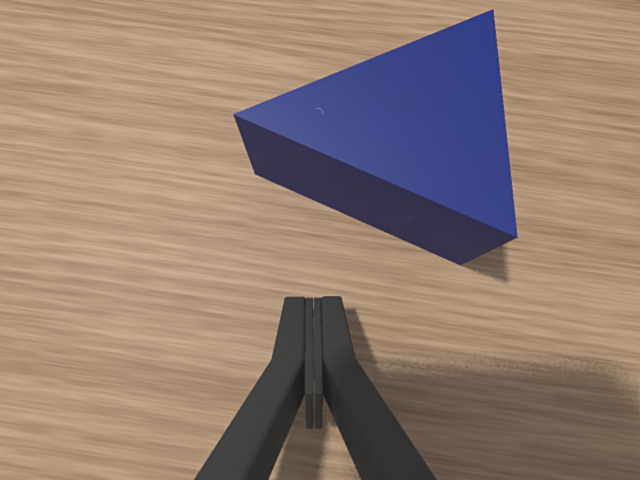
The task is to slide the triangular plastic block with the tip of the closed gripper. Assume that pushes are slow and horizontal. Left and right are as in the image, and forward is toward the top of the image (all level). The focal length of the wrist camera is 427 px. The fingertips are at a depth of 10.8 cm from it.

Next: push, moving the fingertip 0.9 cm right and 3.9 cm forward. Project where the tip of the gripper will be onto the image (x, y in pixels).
(346, 169)

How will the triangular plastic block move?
It slides, and turns clockwise by about 20° (seen from above).

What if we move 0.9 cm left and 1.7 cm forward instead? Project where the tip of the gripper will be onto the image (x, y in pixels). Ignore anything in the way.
(280, 251)
